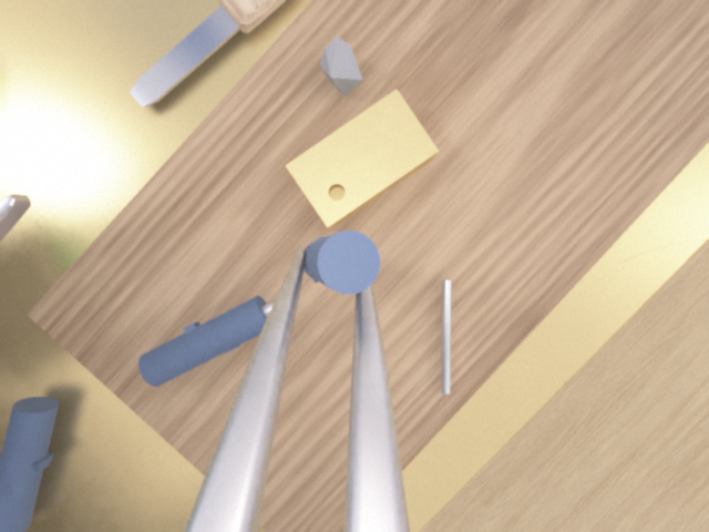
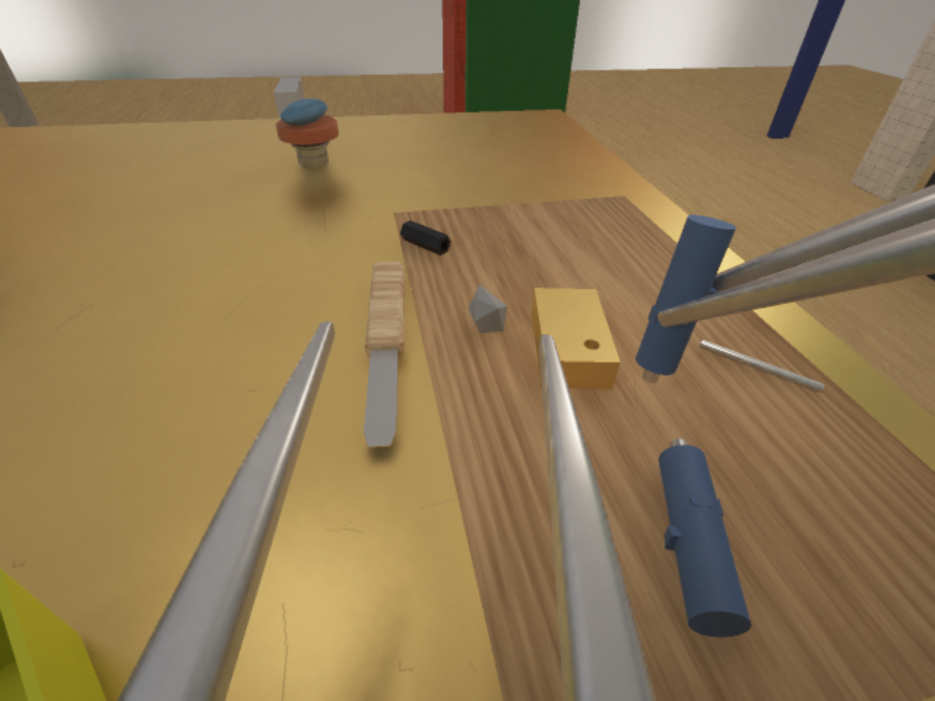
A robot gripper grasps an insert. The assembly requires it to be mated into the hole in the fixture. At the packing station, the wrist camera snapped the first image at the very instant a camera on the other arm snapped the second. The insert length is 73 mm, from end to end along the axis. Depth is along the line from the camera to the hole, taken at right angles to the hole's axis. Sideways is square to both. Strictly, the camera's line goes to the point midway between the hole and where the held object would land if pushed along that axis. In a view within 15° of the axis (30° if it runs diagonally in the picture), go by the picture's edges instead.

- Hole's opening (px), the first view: [336, 192]
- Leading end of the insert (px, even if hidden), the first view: [319, 260]
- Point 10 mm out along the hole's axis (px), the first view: [335, 188]
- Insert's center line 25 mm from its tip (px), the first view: [326, 260]
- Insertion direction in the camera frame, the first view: [0.00, -0.02, 1.00]
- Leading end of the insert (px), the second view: [649, 378]
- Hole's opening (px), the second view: [591, 344]
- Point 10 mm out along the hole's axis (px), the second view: [595, 328]
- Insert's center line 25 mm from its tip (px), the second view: [668, 331]
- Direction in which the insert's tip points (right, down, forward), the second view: [-0.14, 0.86, 0.49]
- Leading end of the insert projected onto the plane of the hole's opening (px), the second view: [649, 380]
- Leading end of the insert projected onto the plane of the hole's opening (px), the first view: [319, 260]
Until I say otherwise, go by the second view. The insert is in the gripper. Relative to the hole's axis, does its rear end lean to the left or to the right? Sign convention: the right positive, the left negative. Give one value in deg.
+3
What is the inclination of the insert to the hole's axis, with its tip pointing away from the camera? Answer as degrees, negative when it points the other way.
-12
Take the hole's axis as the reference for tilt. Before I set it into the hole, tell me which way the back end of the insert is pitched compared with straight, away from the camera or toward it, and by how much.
Away from the camera by 12°
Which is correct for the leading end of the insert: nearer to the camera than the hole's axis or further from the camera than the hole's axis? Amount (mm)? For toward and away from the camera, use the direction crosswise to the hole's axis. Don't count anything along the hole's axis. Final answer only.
15.4 mm nearer
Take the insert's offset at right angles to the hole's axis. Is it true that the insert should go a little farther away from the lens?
Yes
